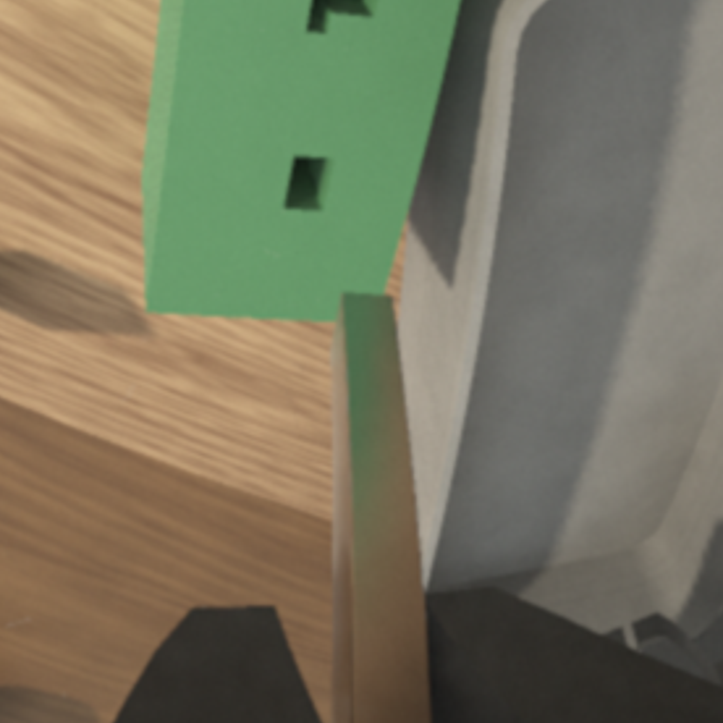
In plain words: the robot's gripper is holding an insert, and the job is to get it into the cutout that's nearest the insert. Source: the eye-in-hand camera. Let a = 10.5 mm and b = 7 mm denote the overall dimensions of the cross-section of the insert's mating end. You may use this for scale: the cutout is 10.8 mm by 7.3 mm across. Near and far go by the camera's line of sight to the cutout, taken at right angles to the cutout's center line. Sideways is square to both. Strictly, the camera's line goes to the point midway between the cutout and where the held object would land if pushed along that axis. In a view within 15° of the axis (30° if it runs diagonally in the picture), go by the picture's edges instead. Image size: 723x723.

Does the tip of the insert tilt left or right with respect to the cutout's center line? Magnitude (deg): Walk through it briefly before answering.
Tip at (361, 324)
50 mm back along its center line: (377, 649)
If it were straight, that would be at (455, 649)
The difference has a component of 74.2 px left
At about 10.66 px/mm, that's 74.2 / 10.66 = 7.0 mm
Its rear end leans asin(7.0 / 50) = 8° that way, so its tip points right
Final answer: right, 8°
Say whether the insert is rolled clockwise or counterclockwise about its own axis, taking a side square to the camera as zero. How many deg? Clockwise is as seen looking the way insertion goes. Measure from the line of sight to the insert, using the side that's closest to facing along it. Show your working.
Across its tip, its midline runs from (335, 323) to (387, 326)
Square to the camera, that would run from (335, 327) to (387, 322)
So it's rolled about 13° clockwise
Final answer: clockwise, 13°
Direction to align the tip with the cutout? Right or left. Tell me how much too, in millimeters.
left, 1.1 mm
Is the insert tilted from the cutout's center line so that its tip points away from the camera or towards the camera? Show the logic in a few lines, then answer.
If it were straight, the insert would be seen about 42° from end-on
It's seen about 39° from end-on
Its rear end leans 42 - 39 = 3° towards the camera, so its tip points away from the camera
Final answer: away
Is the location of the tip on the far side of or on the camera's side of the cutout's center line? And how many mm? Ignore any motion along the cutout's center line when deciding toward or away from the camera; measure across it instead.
camera's side, 3.8 mm
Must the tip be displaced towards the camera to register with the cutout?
no
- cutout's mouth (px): (308, 184)
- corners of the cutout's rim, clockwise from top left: (293, 155), (335, 158), (323, 211), (282, 209)
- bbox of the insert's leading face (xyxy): [329, 291, 393, 356]
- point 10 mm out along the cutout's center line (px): (318, 215)
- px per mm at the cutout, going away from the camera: 4.9
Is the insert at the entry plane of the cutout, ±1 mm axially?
no
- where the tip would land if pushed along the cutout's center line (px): (309, 164)
